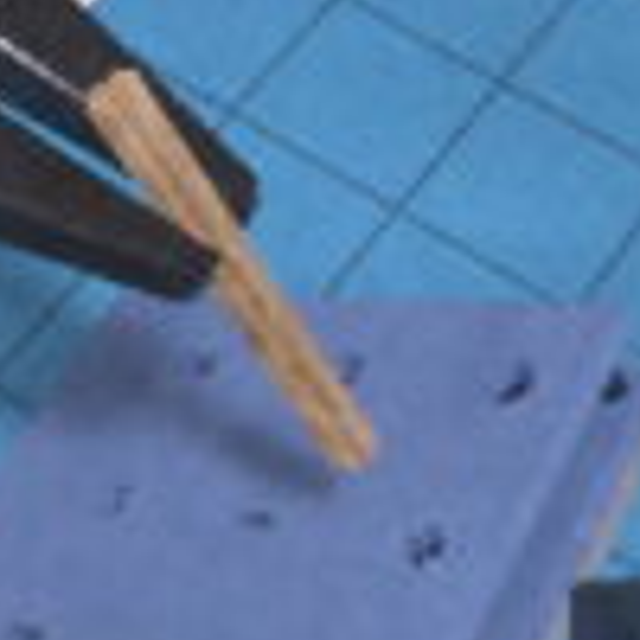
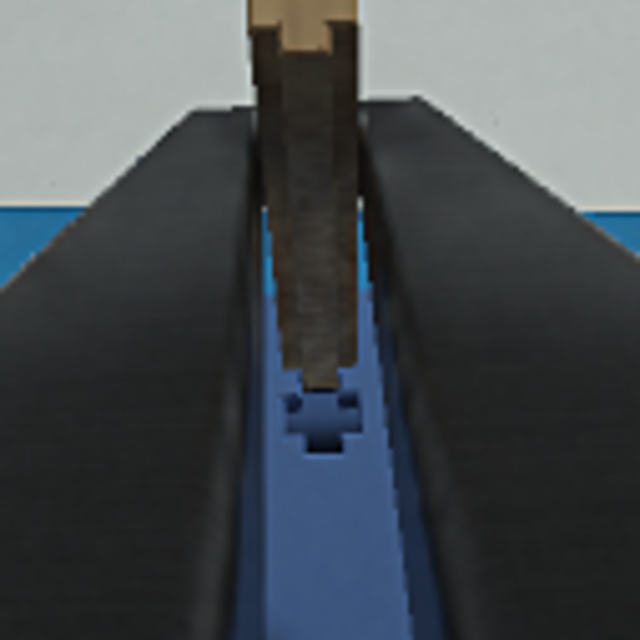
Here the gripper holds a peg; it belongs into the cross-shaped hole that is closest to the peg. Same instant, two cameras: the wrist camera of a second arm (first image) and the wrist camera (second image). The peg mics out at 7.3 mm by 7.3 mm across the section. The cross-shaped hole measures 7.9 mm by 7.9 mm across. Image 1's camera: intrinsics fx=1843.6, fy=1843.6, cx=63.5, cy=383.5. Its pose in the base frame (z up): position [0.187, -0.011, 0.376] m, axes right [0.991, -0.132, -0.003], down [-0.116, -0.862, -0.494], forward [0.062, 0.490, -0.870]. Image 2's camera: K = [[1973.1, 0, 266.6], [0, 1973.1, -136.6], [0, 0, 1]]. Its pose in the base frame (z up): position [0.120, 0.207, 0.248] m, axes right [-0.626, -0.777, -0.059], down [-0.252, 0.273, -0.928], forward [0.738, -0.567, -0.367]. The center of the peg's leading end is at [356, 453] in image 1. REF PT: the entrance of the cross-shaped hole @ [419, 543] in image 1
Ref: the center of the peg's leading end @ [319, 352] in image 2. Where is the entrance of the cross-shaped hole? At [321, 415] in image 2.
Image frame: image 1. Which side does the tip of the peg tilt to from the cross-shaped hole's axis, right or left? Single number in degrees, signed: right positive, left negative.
0

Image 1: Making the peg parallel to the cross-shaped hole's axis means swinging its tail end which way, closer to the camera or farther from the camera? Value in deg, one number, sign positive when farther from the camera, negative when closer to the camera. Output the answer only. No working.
1

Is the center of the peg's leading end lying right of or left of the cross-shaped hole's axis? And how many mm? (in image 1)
left, 0.2 mm

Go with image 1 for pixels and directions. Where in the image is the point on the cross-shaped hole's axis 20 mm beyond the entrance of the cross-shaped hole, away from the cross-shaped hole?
[362, 460]

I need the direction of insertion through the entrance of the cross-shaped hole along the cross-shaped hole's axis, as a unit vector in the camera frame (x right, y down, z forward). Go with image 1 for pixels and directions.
[0.52, 0.66, 0.54]

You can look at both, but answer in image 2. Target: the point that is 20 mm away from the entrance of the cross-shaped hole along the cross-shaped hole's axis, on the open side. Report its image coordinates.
[317, 358]

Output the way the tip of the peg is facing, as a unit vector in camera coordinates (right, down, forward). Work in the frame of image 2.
[0.04, 0.53, 0.85]

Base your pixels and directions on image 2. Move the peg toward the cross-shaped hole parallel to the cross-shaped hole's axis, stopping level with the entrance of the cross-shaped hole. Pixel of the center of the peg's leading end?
[323, 415]

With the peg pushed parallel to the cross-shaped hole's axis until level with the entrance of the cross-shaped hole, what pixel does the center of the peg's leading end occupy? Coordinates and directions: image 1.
[418, 544]
